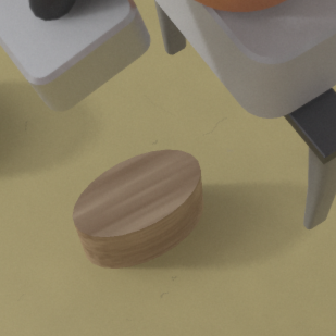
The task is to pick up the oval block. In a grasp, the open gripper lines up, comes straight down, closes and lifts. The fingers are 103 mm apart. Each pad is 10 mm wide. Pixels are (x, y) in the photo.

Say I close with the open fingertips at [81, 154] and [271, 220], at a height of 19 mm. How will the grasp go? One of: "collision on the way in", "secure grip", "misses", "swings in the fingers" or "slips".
slips
